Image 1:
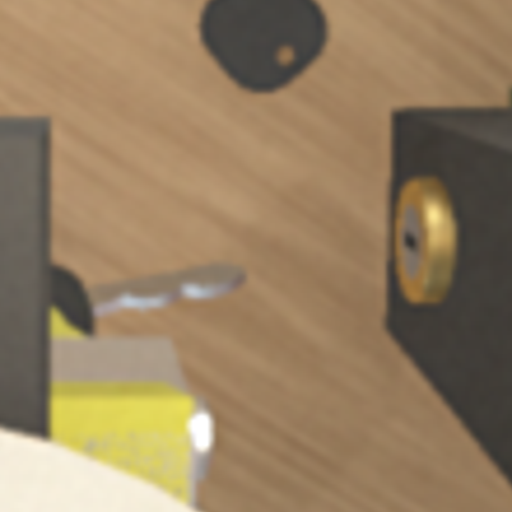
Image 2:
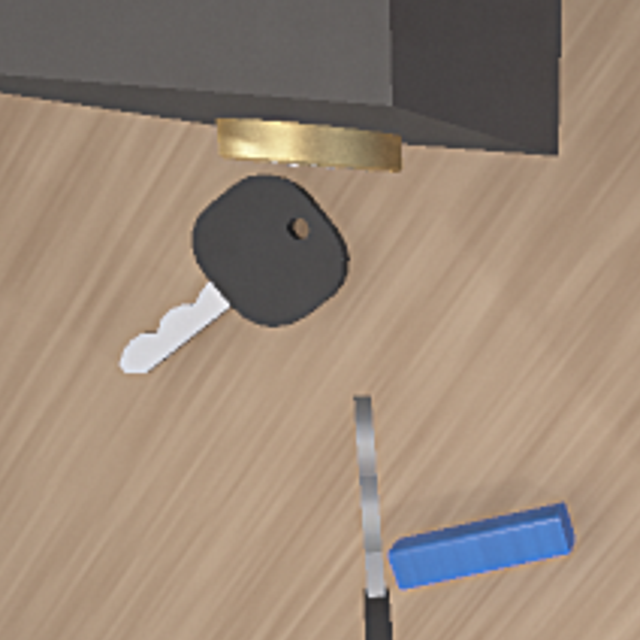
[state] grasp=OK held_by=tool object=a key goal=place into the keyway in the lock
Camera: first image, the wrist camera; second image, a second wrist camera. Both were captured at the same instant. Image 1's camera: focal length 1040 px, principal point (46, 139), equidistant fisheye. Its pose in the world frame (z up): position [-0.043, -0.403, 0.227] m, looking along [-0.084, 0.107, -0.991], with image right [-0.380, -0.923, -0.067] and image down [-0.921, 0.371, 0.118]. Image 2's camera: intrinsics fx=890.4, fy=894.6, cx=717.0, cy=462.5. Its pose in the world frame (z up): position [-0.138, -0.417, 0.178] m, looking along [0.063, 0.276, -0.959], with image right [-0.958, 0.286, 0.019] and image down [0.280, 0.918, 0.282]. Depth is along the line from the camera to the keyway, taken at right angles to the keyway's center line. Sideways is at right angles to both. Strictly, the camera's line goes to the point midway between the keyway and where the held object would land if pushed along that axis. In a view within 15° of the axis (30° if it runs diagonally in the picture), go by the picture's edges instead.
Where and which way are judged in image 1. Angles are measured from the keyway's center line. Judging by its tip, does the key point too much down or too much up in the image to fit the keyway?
up
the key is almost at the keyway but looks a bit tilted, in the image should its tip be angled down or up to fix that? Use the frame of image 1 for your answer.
its tip should be angled down.
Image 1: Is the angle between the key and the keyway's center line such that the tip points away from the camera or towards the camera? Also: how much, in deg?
Away, 11°
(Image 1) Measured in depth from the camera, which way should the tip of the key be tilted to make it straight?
Toward the camera
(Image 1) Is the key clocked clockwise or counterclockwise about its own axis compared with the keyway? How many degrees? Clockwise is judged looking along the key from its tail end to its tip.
Clockwise, 20°
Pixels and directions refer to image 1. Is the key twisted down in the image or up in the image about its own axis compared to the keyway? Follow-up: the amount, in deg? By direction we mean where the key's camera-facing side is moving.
Down, 20°
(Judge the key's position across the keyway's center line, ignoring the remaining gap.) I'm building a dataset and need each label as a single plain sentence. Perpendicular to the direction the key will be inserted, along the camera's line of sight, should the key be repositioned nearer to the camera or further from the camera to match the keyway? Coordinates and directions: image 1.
It should be repositioned nearer to the camera.
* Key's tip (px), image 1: (243, 274)
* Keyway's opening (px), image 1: (411, 241)
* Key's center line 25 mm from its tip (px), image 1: (94, 302)
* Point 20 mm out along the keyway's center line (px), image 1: (293, 245)
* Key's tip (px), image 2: (362, 395)
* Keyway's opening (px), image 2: (314, 166)
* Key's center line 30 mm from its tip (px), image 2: (378, 623)
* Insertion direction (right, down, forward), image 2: [0.07, -0.96, -0.28]
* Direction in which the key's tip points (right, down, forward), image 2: [-0.04, -1.00, -0.07]
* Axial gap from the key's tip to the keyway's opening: 28.0 mm
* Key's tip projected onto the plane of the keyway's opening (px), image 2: (353, 169)
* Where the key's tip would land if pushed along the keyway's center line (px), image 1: (409, 268)
